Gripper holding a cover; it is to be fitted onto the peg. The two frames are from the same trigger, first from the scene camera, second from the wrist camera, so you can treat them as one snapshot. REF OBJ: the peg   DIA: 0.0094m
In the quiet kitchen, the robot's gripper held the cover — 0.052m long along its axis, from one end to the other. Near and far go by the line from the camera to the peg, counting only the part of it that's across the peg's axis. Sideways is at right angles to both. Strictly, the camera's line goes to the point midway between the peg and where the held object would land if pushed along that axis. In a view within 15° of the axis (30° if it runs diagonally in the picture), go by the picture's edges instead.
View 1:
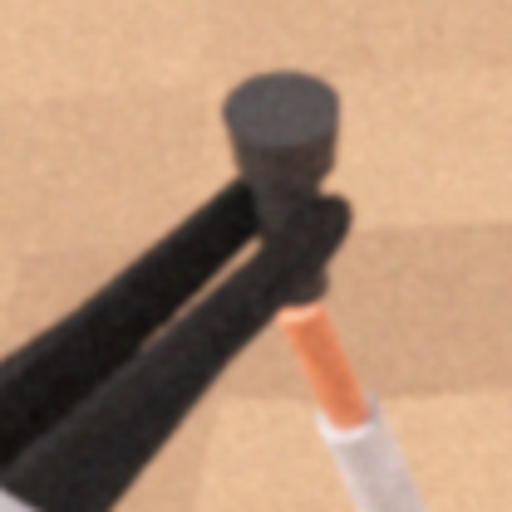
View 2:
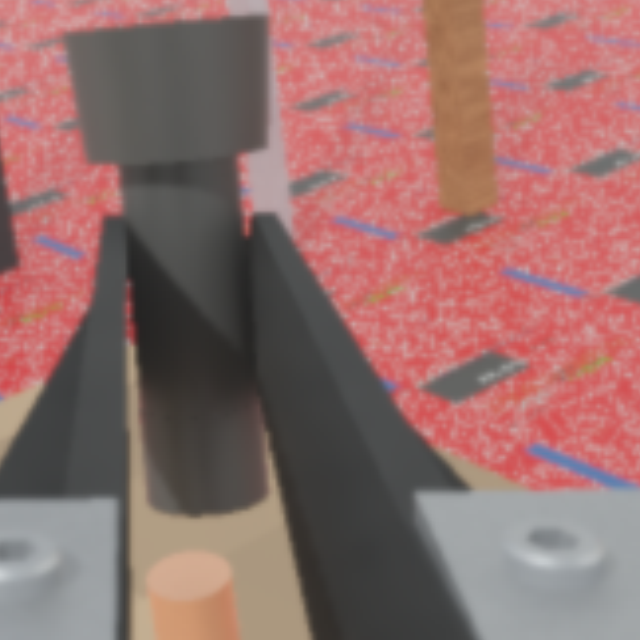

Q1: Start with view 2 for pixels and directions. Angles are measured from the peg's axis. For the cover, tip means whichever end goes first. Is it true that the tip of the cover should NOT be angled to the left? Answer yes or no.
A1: yes

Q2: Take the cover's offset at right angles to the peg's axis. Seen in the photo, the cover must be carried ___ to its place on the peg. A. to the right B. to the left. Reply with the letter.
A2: B

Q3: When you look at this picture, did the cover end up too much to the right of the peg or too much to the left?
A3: right

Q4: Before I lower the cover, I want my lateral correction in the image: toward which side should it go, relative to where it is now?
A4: The left.

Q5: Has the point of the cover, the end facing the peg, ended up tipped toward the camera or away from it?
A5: Toward the camera

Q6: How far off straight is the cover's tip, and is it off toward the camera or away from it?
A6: 14°, toward the camera

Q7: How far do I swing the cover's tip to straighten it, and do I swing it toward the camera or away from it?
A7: 14°, away from the camera
